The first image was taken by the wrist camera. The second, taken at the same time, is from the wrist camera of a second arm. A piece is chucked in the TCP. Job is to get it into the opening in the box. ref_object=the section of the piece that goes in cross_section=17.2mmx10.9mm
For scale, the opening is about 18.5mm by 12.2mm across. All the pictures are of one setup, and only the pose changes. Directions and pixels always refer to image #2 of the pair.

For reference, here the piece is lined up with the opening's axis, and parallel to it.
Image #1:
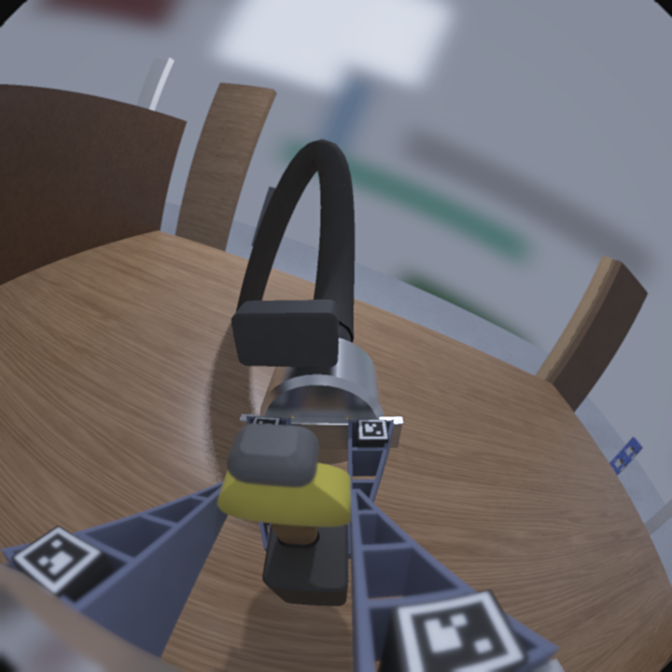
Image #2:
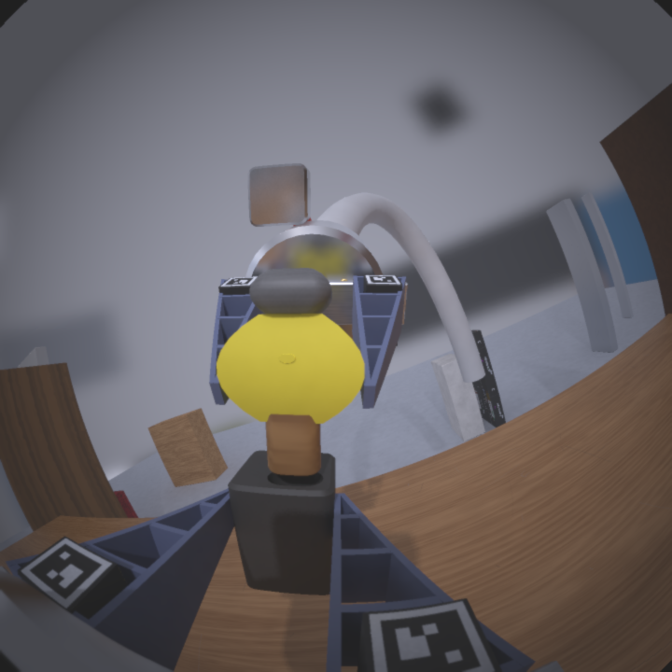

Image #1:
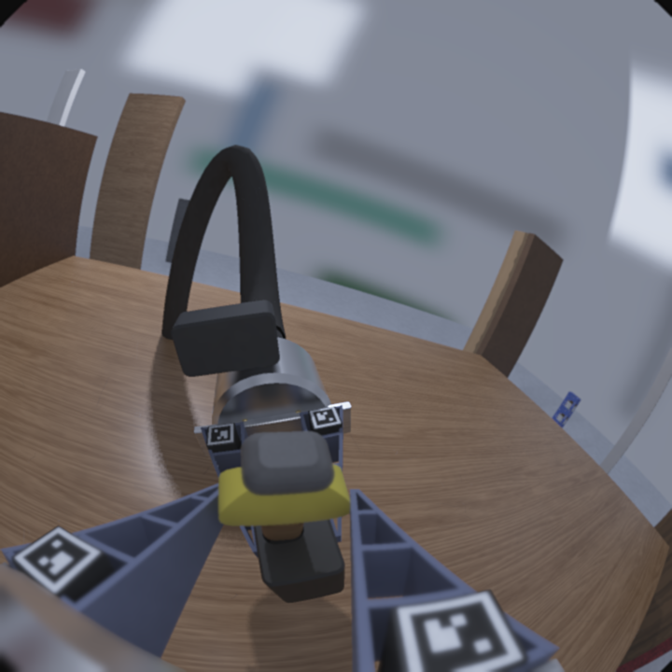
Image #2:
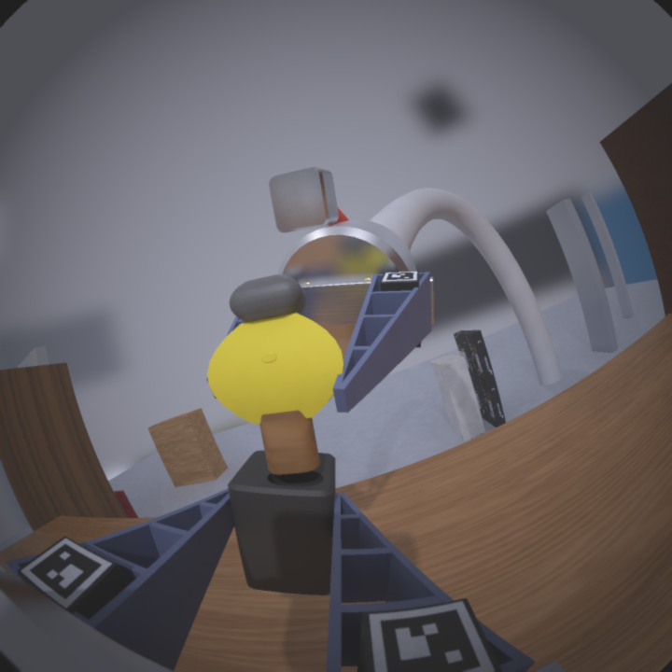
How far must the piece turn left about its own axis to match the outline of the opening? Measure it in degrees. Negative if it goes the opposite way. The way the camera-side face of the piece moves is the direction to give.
-2.7

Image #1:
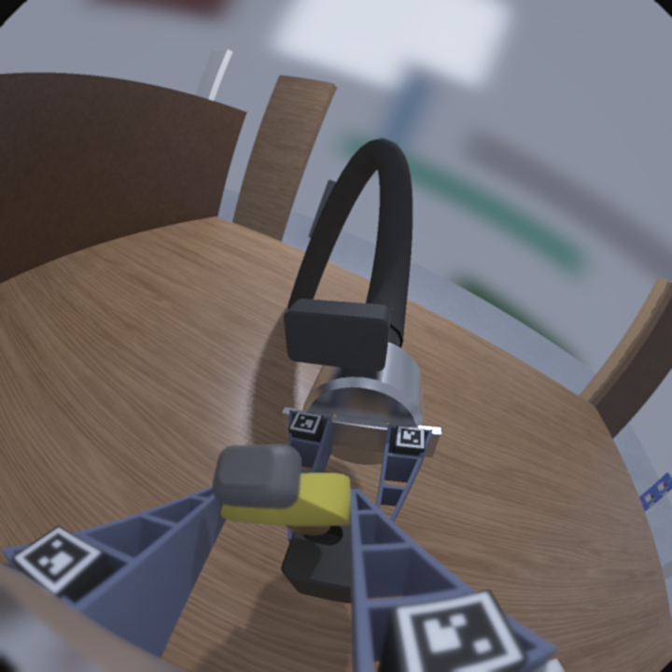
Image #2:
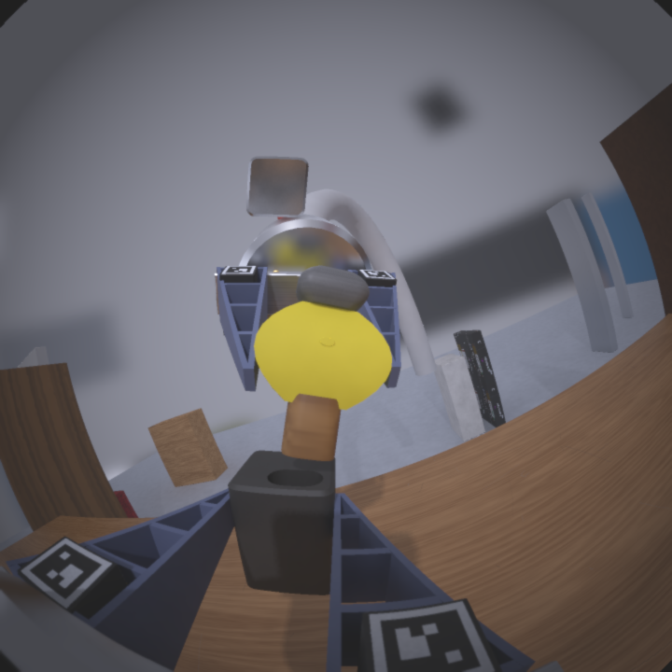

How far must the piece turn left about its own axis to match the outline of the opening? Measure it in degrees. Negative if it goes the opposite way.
11.3

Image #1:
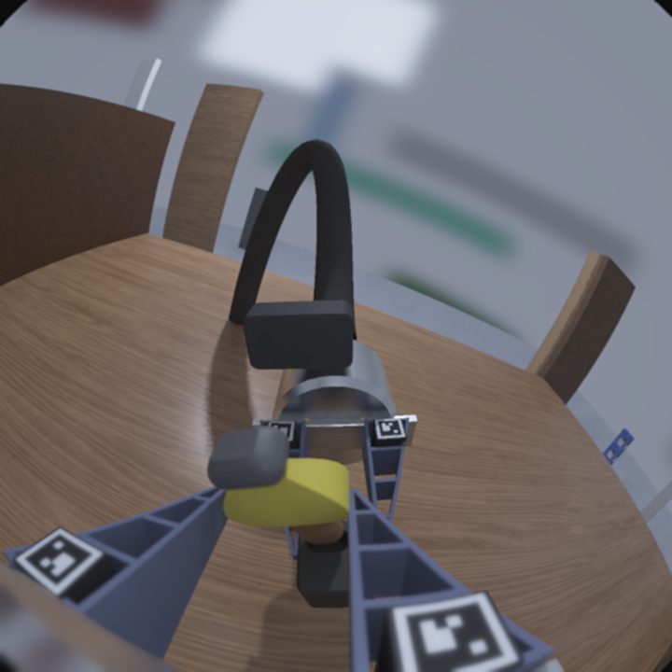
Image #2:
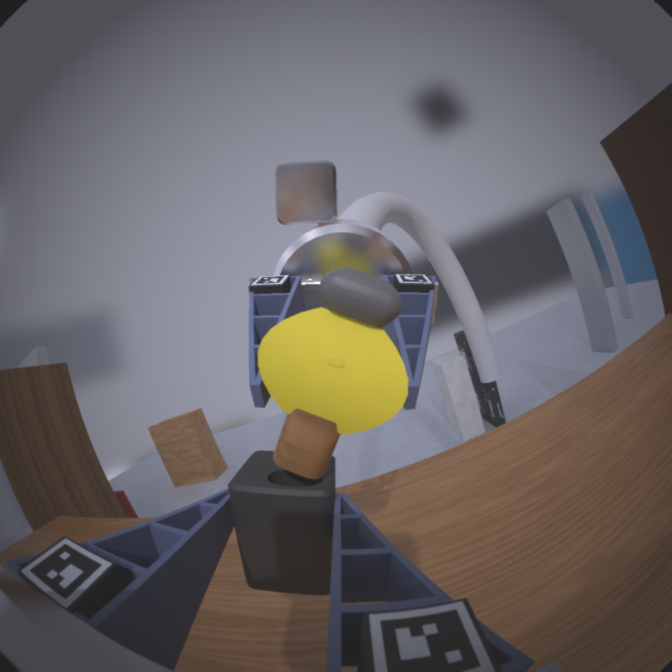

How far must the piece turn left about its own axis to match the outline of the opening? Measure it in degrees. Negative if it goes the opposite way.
-2.9
